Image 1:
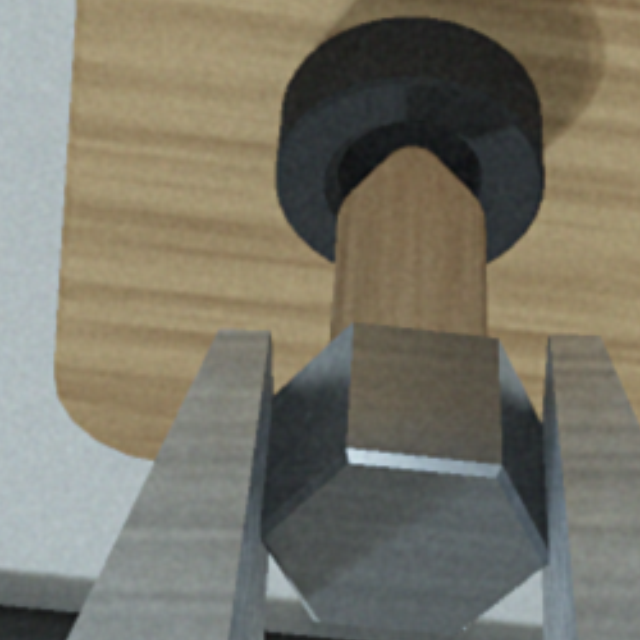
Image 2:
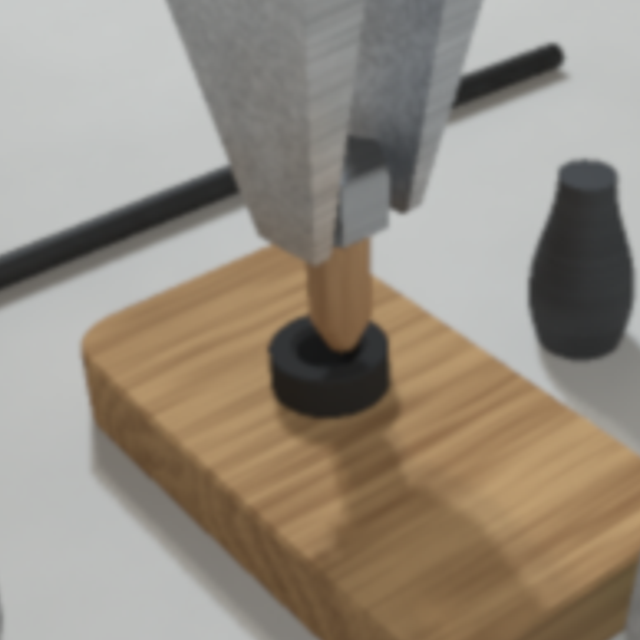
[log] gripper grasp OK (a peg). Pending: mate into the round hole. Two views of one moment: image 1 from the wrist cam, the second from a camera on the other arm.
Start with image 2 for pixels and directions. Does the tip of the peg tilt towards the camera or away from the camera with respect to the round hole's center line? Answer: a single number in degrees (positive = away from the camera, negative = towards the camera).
0
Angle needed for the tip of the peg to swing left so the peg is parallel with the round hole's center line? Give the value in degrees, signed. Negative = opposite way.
0
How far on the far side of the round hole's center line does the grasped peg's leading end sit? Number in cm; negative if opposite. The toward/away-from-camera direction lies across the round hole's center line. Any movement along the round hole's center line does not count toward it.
-0.3
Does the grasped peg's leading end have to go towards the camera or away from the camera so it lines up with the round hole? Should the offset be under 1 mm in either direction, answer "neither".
away
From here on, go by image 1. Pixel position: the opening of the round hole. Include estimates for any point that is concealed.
(410, 187)
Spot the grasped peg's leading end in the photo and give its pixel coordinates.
(412, 169)
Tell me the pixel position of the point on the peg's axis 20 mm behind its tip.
(408, 372)
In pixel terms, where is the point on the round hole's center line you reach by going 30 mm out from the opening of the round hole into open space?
(403, 505)
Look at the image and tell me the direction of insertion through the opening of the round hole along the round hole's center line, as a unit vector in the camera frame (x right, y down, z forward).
[-0.01, -0.59, 0.80]
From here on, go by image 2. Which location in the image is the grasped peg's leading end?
(342, 343)
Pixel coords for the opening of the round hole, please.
(328, 344)
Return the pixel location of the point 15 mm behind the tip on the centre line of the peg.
(338, 265)
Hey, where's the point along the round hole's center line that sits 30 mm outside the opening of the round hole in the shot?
(319, 186)
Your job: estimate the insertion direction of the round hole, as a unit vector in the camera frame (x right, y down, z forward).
[0.03, 0.82, 0.58]
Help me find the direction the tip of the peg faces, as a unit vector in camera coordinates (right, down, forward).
[0.03, 0.82, 0.58]
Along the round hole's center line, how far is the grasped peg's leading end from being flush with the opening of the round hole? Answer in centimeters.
0.2 cm
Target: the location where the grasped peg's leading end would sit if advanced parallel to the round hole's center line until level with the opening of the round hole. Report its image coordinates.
(343, 353)
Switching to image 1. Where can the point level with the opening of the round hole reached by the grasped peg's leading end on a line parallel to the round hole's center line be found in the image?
(413, 150)
